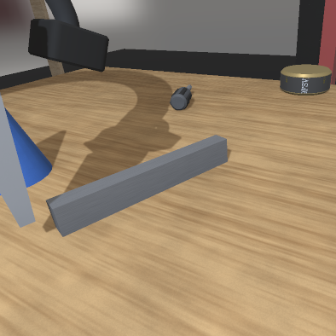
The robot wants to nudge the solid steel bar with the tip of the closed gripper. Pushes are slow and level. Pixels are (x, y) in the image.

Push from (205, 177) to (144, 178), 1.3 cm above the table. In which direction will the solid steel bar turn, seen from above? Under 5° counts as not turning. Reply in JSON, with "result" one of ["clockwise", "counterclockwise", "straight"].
{"result": "straight"}
